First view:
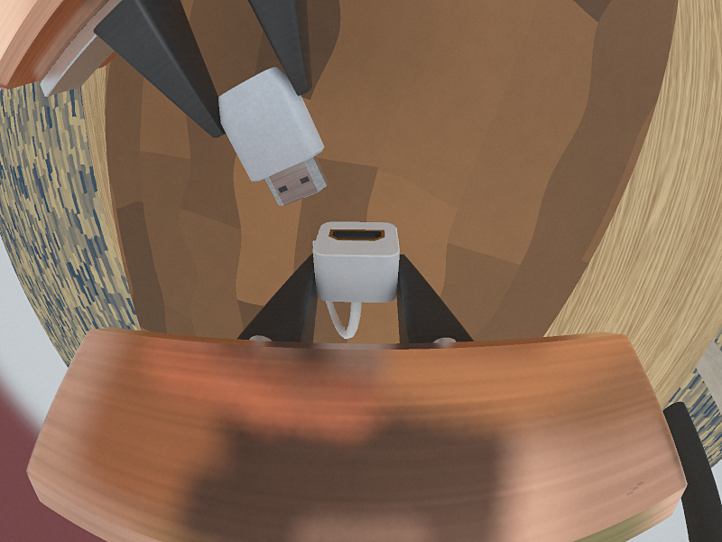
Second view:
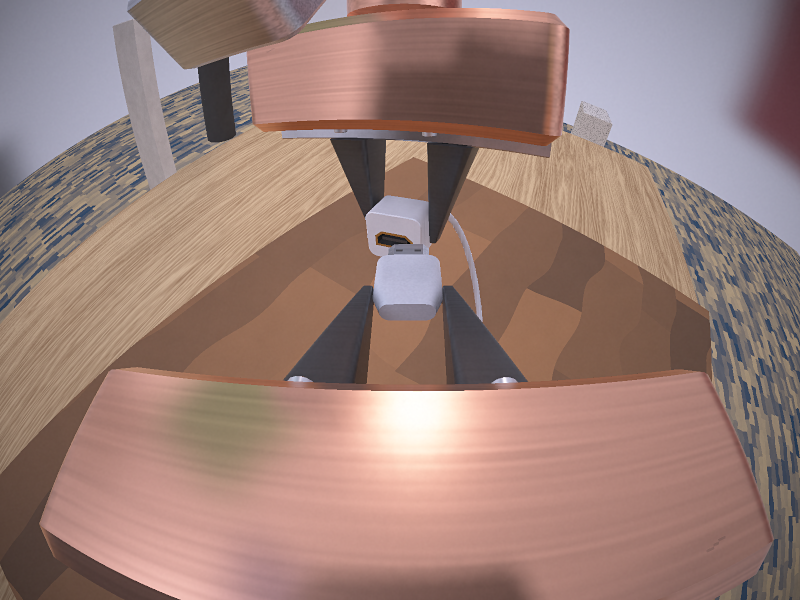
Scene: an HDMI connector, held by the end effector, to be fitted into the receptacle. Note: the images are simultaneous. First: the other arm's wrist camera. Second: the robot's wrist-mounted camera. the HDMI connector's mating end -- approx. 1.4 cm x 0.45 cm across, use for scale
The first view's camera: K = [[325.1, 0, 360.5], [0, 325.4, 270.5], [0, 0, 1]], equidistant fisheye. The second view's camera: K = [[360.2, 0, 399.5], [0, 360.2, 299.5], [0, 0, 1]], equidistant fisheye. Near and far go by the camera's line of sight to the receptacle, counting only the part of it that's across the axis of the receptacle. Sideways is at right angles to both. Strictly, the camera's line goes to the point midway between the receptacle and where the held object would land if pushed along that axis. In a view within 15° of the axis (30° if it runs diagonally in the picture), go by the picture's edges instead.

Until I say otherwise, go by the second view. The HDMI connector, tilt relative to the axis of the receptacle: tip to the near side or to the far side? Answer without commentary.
Far side
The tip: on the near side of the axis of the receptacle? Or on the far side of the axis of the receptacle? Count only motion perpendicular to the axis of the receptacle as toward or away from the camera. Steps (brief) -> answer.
The second view: tip at (408,249), receptacle at (393,241)
The first view: tip at (302,196), receptacle at (356,235)
Let g be the gap along the axis, d the offset away from the second view's camera, and s the offset to the right in the second view
s ≈ 6.4 mm
In the second view it looks -1.0 mm out along the axis: 0.66 g + 0.75 d - 0.02 s = -1.0
In the first view it looks 10.2 mm out along the axis: 0.89 g + 0.37 d + 0.26 s = 10.2
Solving: g = 15.9 mm, d = -15.1 mm
Answer: Near side
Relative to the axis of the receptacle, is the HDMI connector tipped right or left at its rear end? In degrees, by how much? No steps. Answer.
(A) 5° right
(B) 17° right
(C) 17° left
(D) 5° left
B
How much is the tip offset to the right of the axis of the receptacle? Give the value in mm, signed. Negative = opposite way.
6.4
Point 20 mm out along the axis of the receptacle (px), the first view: (356,170)
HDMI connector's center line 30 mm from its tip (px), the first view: (250,90)
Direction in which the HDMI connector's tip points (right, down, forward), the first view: [0.37, 0.77, 0.52]
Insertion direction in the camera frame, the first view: [0.00, 0.84, 0.55]
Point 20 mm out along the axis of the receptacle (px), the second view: (371,269)
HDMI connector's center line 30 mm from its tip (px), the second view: (407,306)
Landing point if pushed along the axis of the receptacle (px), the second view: (424,227)
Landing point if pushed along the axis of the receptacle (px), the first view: (307,249)
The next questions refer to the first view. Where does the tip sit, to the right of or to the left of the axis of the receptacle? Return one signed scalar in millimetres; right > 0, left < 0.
-14.5
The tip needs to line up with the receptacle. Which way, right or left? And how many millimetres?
Right, 14.5 mm
